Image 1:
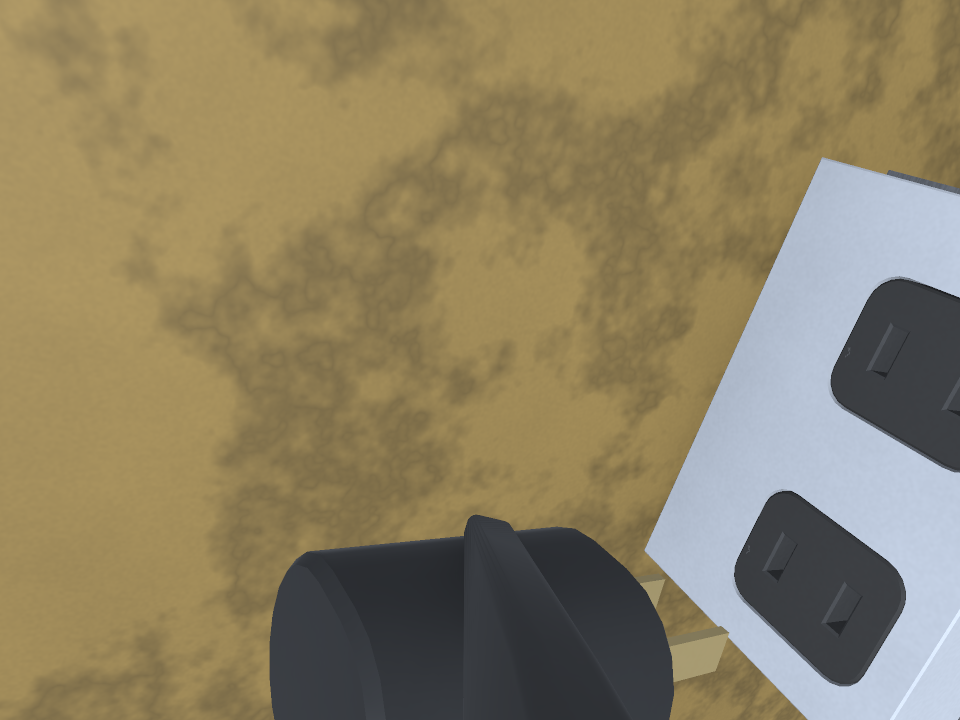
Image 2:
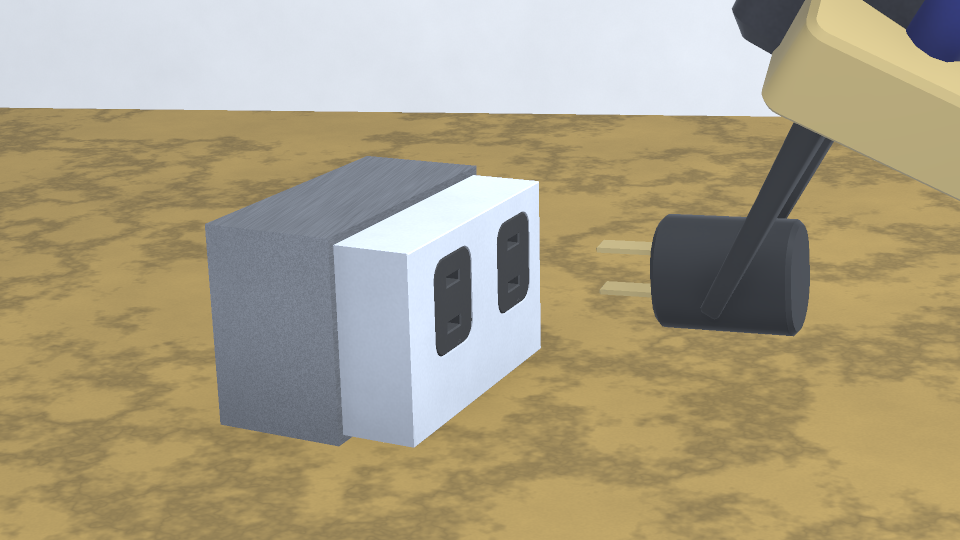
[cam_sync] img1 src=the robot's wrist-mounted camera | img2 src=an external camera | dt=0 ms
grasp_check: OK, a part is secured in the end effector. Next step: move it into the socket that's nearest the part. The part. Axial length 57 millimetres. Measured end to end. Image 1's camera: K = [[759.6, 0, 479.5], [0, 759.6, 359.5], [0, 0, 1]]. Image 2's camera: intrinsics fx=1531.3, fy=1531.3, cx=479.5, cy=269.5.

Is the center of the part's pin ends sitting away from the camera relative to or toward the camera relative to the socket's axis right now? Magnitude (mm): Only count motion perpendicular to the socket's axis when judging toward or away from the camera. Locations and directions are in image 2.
Away, 4.6 mm
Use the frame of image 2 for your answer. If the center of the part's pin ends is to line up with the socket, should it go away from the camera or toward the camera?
Toward
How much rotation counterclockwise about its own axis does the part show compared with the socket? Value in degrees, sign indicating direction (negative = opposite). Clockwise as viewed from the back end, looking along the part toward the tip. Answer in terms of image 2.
5
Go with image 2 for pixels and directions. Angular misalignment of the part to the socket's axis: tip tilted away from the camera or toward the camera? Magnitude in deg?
Toward, 2°
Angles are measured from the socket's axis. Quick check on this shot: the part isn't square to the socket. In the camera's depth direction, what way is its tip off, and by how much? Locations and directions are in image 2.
Toward the camera, 2°
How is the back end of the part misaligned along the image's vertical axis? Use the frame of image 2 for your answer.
Tilted up
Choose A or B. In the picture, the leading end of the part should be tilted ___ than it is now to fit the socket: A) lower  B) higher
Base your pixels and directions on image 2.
B
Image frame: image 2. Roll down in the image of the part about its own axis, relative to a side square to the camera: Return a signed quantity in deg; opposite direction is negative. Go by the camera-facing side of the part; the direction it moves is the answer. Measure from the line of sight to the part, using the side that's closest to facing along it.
22
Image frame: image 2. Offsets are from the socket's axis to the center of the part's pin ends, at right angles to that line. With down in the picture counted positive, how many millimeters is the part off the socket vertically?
-1.7 mm
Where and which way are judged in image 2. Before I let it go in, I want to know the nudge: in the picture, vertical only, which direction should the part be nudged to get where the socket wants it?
Down
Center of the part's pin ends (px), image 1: [687, 619]
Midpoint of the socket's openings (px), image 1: [809, 582]
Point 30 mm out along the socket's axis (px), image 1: [675, 593]
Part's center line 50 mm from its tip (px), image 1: [370, 685]
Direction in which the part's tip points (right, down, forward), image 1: [0.84, 0.04, 0.54]
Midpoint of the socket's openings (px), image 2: [513, 262]
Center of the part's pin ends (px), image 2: [600, 266]
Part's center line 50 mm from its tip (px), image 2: [775, 276]
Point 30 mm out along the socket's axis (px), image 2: [611, 274]
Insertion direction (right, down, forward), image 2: [-0.90, -0.11, 0.43]
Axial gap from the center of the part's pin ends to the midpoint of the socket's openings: 25.0 mm
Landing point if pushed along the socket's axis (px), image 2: [520, 257]
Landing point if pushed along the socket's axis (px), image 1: [796, 608]
